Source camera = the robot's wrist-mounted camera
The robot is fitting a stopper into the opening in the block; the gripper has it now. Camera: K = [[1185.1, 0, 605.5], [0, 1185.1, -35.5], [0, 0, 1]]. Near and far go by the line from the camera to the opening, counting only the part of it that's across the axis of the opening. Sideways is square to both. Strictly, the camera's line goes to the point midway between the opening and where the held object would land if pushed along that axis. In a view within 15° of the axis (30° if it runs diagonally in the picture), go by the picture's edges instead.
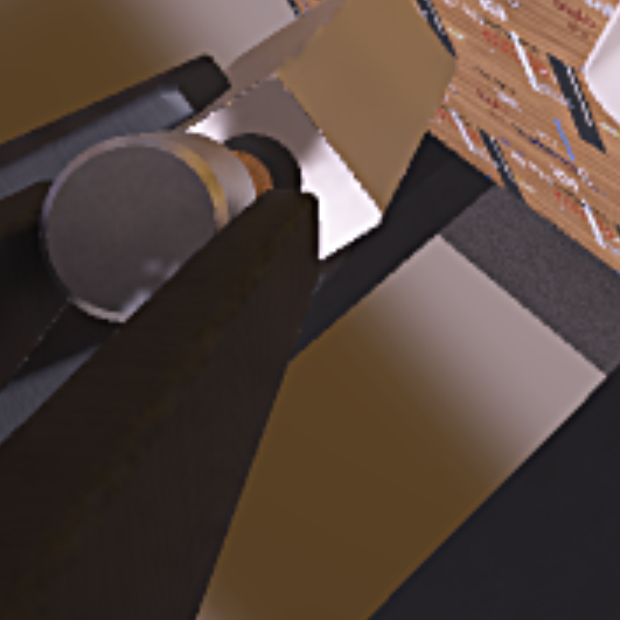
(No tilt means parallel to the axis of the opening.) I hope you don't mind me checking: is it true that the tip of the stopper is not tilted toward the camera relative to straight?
Yes
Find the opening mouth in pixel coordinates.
(254, 178)
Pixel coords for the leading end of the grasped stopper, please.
(231, 191)
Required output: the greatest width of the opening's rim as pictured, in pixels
97 px
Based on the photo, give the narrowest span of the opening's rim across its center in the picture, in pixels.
87 px
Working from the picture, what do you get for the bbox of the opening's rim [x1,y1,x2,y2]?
[206, 133, 302, 223]
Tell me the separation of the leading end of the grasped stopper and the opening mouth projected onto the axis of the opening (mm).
4.5 mm
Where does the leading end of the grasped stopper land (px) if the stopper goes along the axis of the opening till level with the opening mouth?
(243, 177)
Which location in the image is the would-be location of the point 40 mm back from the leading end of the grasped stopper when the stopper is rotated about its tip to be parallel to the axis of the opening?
(88, 363)
